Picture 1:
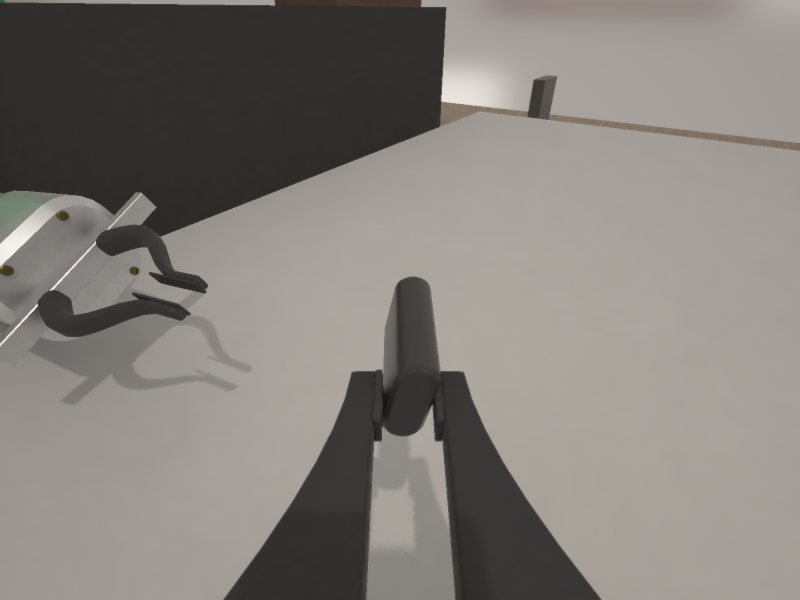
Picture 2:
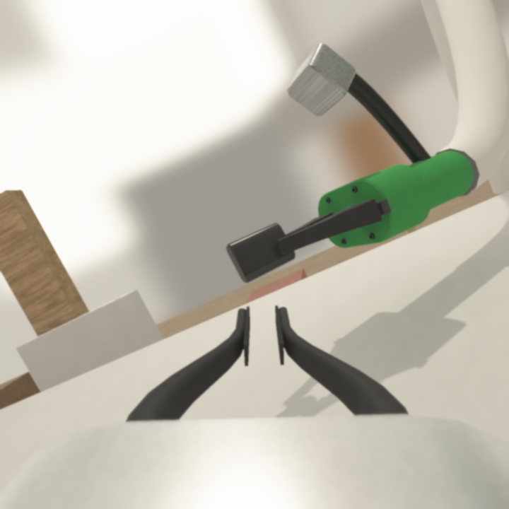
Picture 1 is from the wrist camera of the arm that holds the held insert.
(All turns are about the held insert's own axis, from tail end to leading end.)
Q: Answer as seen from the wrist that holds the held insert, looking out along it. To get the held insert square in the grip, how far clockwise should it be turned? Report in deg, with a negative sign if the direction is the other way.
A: -12.2

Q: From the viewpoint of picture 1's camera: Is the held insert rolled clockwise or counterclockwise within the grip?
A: Clockwise

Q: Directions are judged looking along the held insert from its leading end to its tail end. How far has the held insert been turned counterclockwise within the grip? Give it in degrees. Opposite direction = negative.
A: 12.2

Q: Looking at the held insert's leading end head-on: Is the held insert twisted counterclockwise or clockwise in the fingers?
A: Counterclockwise
